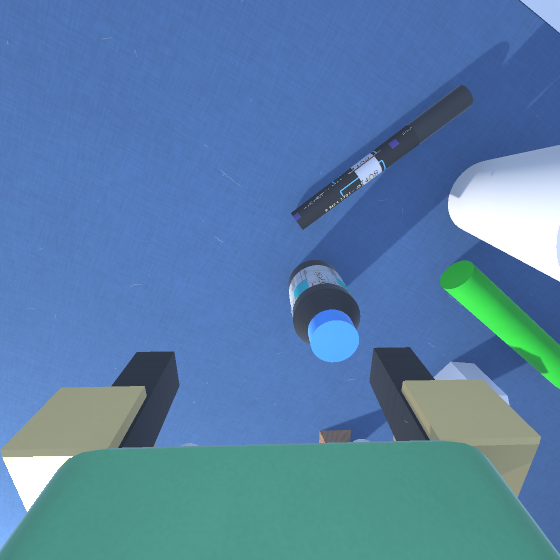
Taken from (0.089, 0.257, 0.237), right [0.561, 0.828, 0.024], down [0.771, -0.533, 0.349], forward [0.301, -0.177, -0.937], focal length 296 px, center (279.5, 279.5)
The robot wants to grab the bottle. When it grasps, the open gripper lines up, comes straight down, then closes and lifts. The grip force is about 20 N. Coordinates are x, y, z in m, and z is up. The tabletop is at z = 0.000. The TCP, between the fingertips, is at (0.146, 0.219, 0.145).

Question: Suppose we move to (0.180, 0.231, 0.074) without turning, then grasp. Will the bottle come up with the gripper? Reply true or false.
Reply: true

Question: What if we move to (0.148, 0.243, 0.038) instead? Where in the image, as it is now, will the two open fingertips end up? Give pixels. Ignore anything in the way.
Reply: (253, 256) and (356, 255)

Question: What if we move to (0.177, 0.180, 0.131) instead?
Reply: (167, 433) and (320, 429)
